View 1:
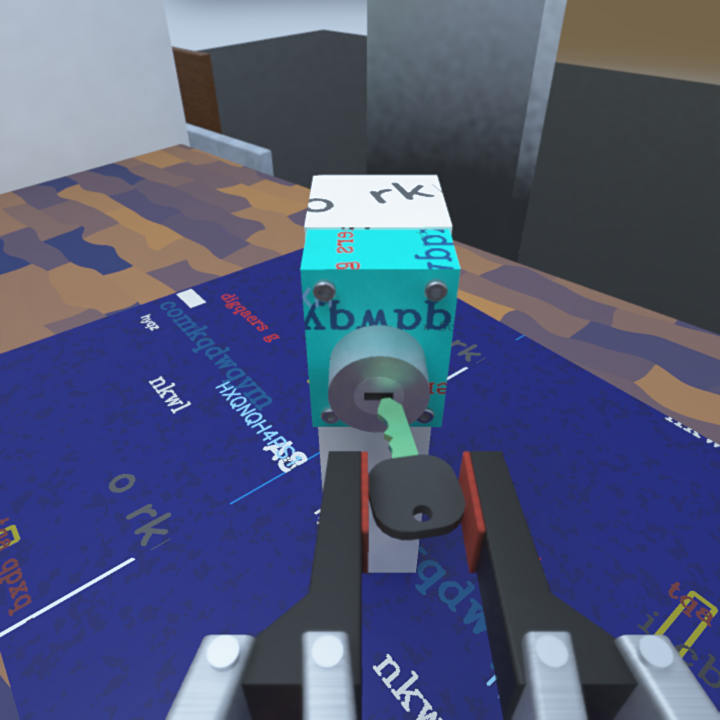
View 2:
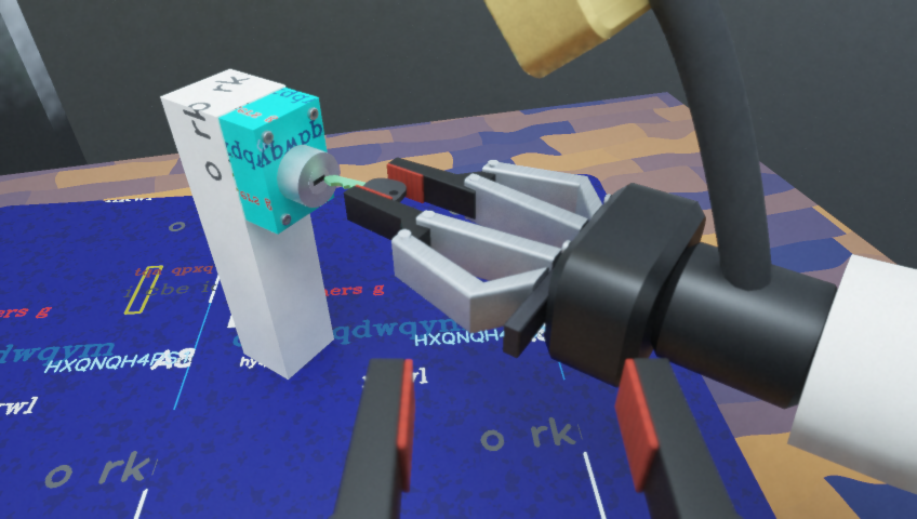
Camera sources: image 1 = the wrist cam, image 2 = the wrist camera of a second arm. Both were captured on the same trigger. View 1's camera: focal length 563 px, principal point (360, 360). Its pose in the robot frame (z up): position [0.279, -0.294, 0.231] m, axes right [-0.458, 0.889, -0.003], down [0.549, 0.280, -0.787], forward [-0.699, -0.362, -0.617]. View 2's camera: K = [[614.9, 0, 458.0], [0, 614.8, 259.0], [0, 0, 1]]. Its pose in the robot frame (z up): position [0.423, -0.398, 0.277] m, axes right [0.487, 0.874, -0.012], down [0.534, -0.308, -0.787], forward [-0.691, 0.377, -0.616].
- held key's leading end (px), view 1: (385, 401)
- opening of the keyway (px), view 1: (378, 396)
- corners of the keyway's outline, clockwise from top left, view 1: (364, 392), (393, 392), (393, 400), (364, 400)
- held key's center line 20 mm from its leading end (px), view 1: (404, 462)
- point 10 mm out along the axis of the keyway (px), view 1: (380, 424)
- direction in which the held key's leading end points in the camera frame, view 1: [-0.18, -0.62, 0.77]
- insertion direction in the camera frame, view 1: [0.00, -0.62, 0.79]
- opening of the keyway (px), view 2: (319, 180)
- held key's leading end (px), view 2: (325, 179)
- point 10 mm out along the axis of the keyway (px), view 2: (335, 186)
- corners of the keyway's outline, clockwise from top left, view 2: (312, 181), (324, 174), (325, 179), (313, 186)
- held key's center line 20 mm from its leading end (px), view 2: (364, 188)
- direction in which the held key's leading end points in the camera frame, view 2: [-0.92, -0.25, 0.31]
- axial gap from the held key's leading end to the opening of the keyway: 2.5 mm
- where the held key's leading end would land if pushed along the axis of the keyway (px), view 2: (321, 177)
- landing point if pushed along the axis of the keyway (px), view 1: (385, 394)
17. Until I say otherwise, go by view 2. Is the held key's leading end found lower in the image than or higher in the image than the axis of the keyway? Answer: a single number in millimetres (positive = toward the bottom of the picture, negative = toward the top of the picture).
-1.5
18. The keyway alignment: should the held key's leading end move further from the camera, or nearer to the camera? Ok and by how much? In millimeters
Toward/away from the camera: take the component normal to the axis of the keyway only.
nearer, 0.8 mm
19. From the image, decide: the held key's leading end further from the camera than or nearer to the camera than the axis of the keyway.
further
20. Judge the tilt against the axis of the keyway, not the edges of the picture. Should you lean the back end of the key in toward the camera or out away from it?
toward
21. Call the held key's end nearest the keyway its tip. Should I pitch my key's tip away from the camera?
Yes.
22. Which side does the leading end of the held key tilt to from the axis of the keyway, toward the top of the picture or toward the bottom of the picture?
down
